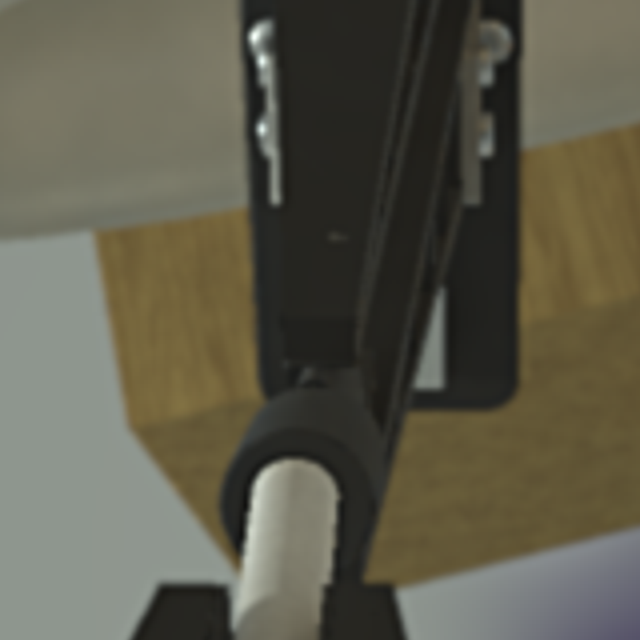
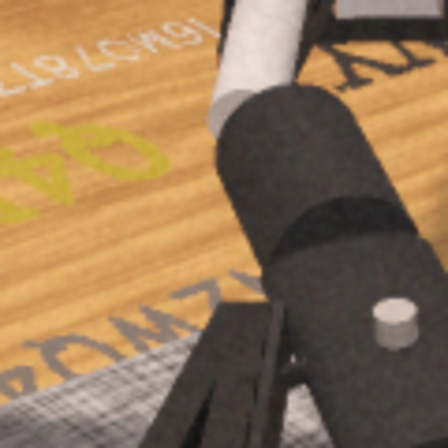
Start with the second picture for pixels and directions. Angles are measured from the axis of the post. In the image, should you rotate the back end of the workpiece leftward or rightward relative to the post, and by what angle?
Leftward, 18.5°
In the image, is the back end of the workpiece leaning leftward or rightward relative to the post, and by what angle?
Rightward, 18.5°
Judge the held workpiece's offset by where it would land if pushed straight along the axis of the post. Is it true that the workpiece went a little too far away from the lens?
No
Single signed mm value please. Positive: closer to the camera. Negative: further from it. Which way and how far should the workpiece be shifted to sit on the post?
-1.1
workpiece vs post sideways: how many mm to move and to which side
3.0 mm, left
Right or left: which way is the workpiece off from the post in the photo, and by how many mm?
Right, 3.0 mm
